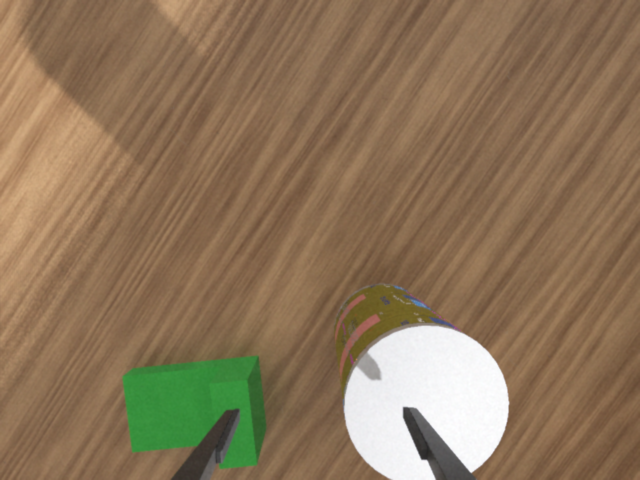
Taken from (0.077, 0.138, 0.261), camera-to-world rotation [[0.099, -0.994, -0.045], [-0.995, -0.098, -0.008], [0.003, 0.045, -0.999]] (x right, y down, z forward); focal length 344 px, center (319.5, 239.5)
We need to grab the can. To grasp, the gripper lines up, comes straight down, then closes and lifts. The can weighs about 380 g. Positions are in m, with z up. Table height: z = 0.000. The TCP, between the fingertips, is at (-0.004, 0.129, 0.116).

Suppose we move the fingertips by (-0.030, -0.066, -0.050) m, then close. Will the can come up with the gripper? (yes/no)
no

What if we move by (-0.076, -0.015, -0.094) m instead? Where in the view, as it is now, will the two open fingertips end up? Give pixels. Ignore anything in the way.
(282, 446) and (379, 444)

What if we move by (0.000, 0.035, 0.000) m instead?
(159, 406) and (321, 403)

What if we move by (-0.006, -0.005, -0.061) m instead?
(270, 369) and (384, 368)

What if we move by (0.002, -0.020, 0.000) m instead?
(287, 413) and (449, 411)
